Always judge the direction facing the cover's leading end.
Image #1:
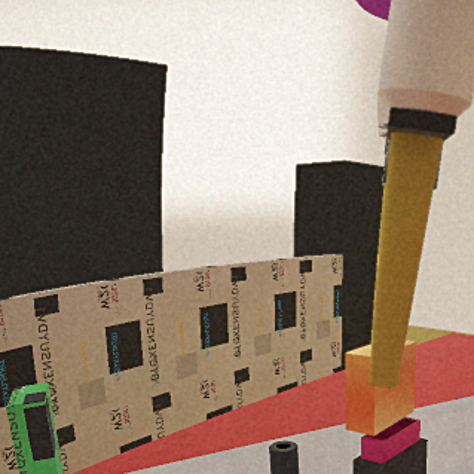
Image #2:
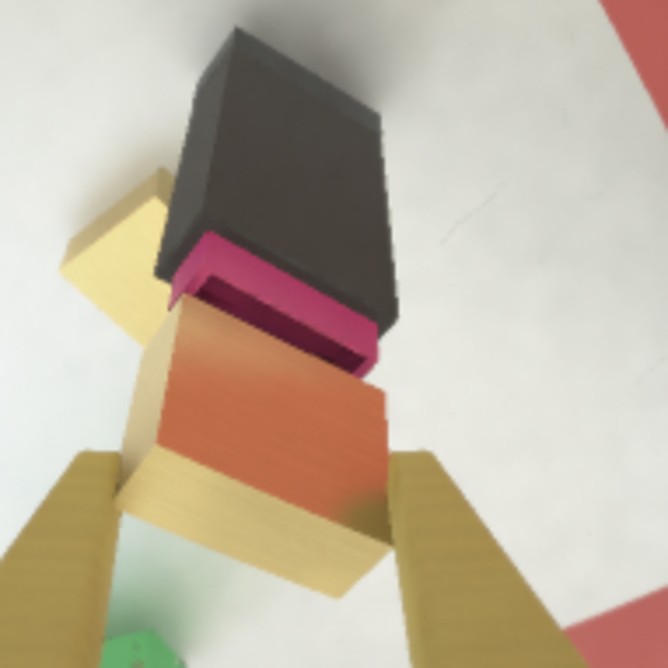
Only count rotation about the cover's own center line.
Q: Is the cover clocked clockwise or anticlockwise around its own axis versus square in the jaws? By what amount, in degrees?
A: 30° anticlockwise

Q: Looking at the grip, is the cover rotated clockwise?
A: No
